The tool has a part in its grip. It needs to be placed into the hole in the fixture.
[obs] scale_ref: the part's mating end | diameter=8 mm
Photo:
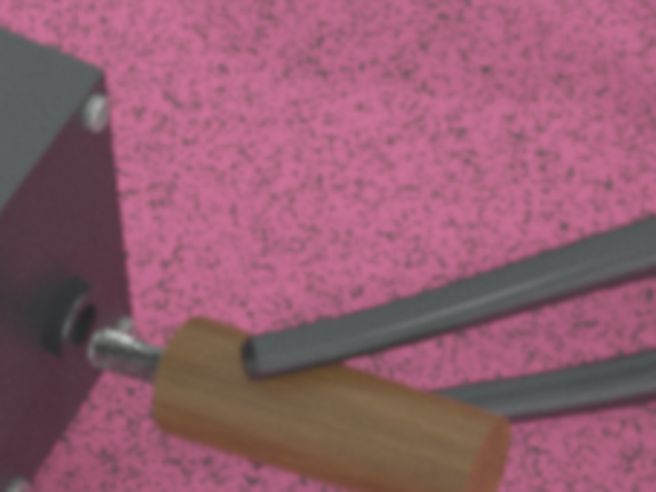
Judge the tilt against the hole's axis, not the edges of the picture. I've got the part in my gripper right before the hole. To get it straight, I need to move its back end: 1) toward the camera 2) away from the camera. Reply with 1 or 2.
2
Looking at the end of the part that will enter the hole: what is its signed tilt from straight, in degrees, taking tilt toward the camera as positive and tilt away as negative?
-11°
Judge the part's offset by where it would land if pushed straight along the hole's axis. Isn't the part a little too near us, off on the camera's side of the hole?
No
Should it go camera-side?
Yes.
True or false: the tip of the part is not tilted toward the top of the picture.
True
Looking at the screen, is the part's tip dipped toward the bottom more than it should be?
Yes
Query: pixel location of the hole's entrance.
(84, 324)
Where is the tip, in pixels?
(99, 347)
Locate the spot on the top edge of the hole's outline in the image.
(93, 303)
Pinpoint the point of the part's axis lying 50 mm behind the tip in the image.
(323, 420)
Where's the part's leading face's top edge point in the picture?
(105, 328)
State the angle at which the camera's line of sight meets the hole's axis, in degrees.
69 degrees
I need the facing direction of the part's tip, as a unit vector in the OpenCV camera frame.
[-0.87, -0.32, 0.37]
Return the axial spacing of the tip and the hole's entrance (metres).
0.0032 m
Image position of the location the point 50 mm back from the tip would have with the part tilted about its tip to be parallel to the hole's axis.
(327, 449)
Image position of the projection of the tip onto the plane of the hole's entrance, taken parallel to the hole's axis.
(85, 341)
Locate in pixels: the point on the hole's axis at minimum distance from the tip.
(98, 331)
